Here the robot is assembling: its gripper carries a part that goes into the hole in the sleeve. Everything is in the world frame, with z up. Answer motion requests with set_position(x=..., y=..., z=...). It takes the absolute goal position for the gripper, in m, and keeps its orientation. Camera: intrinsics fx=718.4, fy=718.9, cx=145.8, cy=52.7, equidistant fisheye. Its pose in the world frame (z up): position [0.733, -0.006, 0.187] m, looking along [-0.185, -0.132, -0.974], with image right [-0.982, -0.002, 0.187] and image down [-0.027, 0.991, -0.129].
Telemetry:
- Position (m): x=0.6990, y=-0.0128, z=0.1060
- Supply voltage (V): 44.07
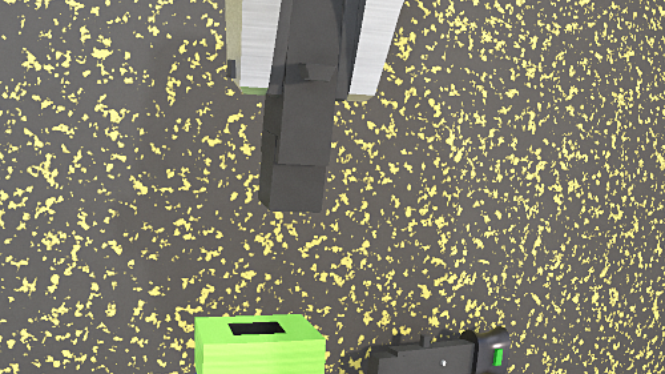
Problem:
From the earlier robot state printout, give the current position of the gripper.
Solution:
x=0.6990, y=-0.0128, z=0.1060
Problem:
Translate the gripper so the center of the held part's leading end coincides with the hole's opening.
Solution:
set_position(x=0.7009, y=0.0039, z=0.1001)
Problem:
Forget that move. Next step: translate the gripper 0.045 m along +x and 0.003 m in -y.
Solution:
set_position(x=0.7440, y=-0.0158, z=0.1060)
